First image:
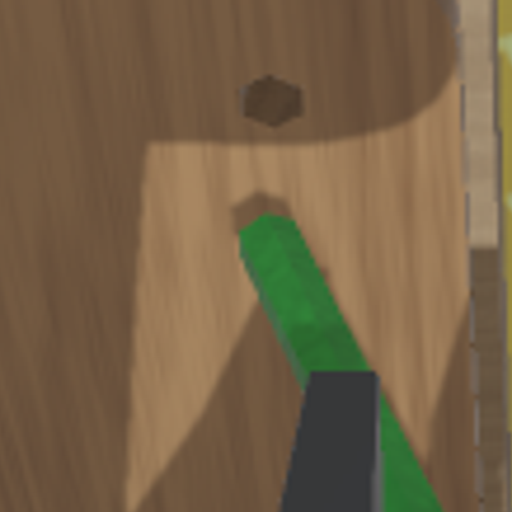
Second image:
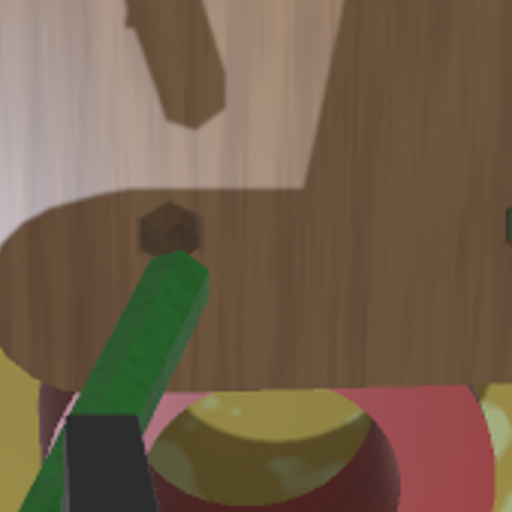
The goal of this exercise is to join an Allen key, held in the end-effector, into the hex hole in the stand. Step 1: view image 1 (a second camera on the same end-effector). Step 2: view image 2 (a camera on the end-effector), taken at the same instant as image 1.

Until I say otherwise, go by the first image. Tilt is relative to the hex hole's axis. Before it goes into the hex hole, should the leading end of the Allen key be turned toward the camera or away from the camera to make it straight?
toward
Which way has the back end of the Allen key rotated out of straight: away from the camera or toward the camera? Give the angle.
Toward the camera, 7°
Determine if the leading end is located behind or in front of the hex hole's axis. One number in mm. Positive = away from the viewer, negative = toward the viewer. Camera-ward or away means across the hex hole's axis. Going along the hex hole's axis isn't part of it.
+2.9
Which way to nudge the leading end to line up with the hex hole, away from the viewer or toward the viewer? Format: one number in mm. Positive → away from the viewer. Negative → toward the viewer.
-2.9
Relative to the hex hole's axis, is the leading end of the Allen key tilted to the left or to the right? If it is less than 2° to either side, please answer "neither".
left
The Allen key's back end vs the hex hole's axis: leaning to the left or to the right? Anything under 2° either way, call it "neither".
right
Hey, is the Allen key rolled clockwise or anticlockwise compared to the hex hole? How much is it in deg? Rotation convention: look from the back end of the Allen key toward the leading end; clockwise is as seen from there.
2° clockwise
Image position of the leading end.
[266, 236]
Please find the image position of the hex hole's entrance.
[271, 104]
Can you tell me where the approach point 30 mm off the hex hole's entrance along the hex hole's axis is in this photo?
[238, 416]
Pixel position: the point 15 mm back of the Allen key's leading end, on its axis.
[333, 374]
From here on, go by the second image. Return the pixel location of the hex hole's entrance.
[170, 235]
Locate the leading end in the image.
[181, 276]
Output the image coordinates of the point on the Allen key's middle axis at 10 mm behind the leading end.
[136, 364]
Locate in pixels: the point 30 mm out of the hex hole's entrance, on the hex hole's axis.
[210, 491]
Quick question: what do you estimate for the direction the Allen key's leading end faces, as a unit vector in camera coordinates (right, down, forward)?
[0.35, -0.40, 0.85]
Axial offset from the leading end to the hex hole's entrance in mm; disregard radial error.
10.6 mm
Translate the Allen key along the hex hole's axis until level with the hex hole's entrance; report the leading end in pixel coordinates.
[168, 198]
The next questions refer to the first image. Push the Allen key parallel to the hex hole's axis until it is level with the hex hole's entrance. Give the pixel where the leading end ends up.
[276, 136]
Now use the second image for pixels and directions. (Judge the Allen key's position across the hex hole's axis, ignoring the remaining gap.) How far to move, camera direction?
2.9 mm away from the camera.
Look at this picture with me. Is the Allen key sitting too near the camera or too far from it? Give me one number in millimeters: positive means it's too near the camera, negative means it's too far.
+2.9 mm
